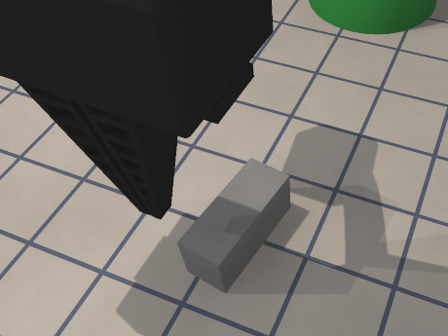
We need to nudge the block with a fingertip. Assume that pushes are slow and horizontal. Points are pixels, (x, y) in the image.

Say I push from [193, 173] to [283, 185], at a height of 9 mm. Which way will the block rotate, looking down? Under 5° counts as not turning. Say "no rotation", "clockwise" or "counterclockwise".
clockwise
